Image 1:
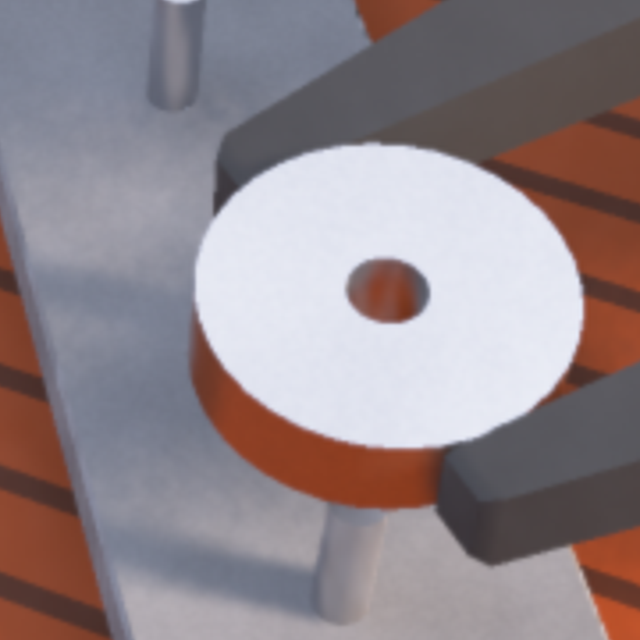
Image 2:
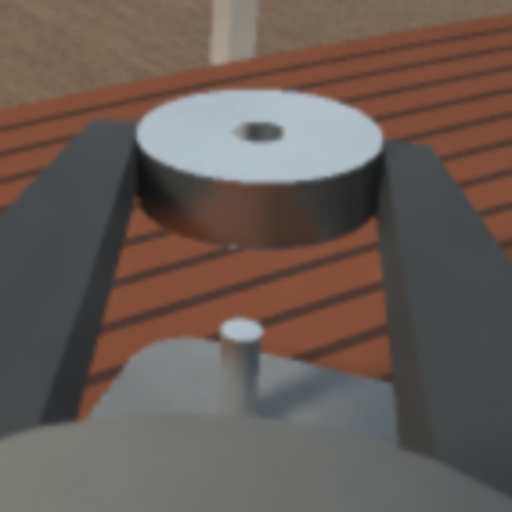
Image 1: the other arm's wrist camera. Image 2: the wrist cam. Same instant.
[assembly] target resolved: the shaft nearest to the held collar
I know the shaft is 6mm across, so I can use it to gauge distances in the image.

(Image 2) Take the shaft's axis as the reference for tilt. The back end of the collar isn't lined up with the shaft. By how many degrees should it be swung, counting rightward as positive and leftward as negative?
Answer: +3°

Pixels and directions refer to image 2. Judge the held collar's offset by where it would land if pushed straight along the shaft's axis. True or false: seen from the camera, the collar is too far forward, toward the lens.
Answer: False

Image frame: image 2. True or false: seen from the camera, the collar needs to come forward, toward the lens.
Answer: True
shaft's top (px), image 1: (359, 500)
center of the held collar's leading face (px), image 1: (373, 356)
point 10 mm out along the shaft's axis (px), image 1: (371, 437)
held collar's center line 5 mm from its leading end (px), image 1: (380, 322)
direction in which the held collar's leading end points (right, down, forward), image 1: [0.04, 0.53, 0.85]
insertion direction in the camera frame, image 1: [0.04, 0.57, 0.82]
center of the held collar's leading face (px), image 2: (258, 196)
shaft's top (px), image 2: (241, 330)
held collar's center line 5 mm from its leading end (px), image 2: (258, 163)
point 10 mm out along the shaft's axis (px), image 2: (246, 269)
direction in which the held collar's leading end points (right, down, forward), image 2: [0.02, 0.83, 0.56]
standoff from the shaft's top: 21.2 mm
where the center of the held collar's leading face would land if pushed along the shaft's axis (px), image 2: (247, 327)
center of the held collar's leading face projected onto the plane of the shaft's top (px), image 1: (347, 497)
